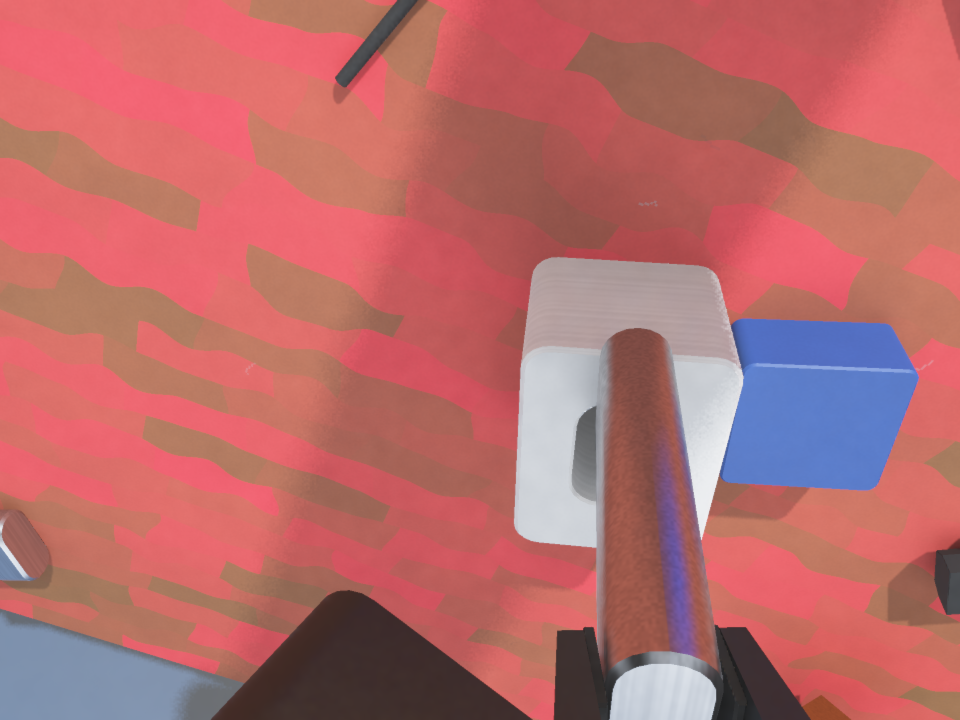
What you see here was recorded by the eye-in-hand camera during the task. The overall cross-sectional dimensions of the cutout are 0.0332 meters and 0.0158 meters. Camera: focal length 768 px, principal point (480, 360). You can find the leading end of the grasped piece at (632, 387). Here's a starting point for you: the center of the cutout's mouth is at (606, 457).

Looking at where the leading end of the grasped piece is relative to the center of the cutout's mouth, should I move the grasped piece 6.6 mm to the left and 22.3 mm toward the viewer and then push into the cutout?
No. That move goes the wrong way. Swing the grasped piece's tail end 2.6° away from the viewer, pivoting on its leading end. Twist it 2.2° clockwise, as seen from its tail end. Shift the grasped piece 6.6 mm to the left and 22.3 mm away from the viewer. Then slide it straight in.
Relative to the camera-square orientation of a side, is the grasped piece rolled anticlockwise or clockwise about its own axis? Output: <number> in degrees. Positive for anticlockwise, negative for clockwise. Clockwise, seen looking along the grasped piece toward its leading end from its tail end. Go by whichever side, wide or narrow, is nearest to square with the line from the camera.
-7.9
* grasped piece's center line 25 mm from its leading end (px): (637, 461)
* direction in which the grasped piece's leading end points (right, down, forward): [0.12, -0.56, 0.82]
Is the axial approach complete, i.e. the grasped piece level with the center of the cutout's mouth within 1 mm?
yes
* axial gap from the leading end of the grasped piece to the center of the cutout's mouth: 0.8 mm
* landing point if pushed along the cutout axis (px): (632, 385)
